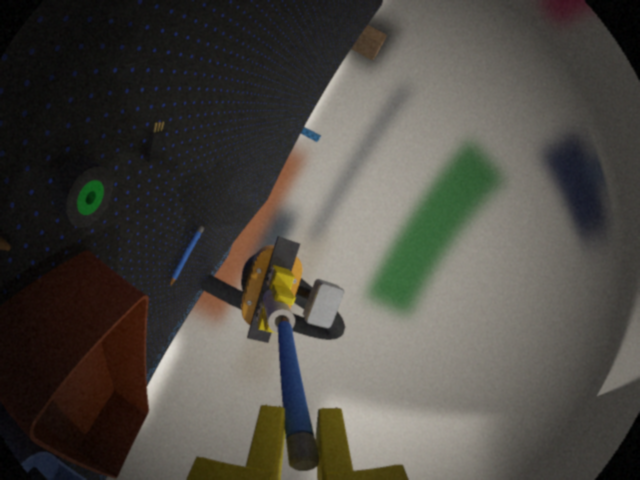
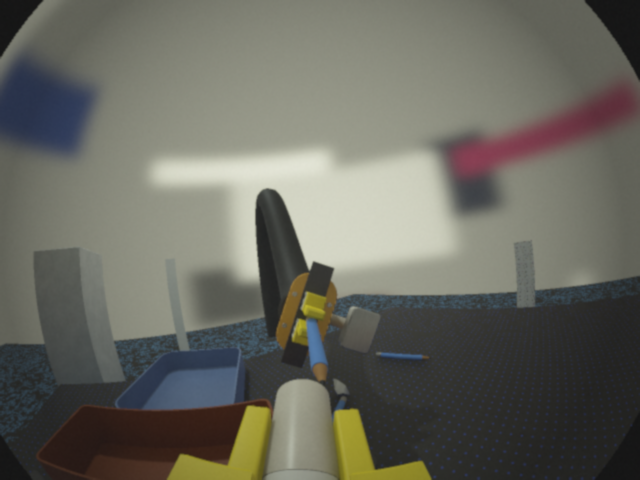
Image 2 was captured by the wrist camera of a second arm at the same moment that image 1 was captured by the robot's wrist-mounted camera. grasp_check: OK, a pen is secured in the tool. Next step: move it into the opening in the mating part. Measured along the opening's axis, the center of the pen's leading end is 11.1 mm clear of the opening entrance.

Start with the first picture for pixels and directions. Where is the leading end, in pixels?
(283, 316)
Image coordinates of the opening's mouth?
(281, 321)
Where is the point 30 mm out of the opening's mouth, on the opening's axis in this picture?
(289, 343)
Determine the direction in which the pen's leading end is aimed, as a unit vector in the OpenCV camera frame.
[-0.17, -0.10, 0.98]
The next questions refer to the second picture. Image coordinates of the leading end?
(323, 386)
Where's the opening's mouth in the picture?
(302, 398)
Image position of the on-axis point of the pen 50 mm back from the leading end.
(315, 343)
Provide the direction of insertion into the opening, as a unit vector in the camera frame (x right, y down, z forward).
[0.02, 0.07, -1.00]
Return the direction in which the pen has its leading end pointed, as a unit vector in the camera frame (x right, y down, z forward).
[0.06, -0.04, -1.00]
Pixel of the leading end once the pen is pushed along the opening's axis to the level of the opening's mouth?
(325, 404)
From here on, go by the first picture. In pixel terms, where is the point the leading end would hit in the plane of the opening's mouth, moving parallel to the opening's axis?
(281, 310)
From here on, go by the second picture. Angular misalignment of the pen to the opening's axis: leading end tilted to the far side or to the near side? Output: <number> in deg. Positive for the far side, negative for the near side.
-6
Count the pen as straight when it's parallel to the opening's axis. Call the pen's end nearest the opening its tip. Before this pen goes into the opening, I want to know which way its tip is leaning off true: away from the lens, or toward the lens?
Toward the lens
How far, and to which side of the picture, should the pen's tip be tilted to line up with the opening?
2° to the left
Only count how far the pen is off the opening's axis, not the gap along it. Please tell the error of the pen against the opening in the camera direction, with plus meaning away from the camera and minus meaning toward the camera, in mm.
+3.6 mm
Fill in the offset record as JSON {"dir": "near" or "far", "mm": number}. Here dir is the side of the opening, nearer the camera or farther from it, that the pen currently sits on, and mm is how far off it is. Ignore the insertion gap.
{"dir": "far", "mm": 3.6}
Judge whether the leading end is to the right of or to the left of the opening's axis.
right
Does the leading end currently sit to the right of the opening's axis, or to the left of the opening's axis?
right
